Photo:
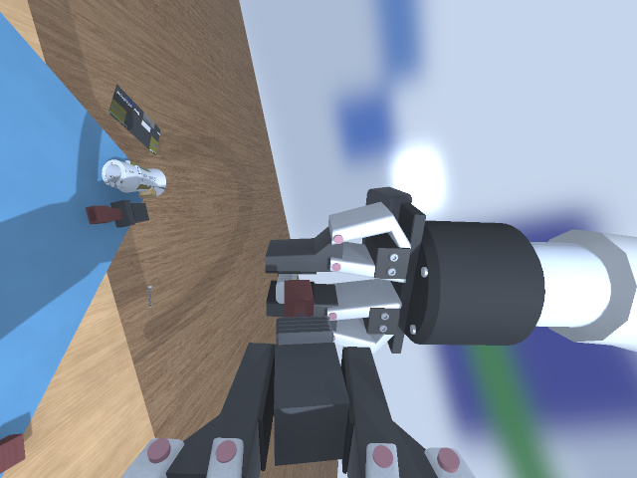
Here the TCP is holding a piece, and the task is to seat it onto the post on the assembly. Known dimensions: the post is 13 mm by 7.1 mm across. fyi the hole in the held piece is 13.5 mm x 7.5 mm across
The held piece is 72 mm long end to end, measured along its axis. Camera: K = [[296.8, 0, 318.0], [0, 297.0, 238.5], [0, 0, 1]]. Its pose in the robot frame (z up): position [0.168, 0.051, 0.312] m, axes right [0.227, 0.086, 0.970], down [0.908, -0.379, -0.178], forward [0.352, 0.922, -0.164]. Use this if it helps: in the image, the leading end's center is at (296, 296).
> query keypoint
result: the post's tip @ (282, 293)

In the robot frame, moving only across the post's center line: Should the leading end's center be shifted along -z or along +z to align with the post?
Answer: -z

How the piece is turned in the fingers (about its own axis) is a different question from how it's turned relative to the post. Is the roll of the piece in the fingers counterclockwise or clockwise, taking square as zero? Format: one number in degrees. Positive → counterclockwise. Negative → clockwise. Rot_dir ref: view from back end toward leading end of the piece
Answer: 0

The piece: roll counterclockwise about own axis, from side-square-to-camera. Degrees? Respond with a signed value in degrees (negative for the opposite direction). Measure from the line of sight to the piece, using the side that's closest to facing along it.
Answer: -6

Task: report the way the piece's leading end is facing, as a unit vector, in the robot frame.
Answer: [-0.04, 0.98, -0.20]

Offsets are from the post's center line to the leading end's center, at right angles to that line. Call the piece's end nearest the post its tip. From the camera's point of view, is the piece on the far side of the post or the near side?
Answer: The near side

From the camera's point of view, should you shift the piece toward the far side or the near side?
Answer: The far side

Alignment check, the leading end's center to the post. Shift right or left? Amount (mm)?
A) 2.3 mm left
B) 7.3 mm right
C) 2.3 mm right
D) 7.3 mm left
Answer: D

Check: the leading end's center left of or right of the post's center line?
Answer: Right

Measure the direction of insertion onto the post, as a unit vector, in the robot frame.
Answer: [0.00, 1.00, -0.09]

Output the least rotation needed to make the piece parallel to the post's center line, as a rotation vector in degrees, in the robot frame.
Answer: [7, 0, -2]

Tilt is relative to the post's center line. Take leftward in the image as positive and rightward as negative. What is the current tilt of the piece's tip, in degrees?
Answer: 7°

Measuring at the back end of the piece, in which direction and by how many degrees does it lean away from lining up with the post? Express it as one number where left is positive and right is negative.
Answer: -7°
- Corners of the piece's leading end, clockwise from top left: (284, 279), (310, 279), (308, 311), (283, 312)
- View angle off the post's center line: 32°
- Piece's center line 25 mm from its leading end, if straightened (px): (292, 327)
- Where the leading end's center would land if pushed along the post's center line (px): (297, 292)
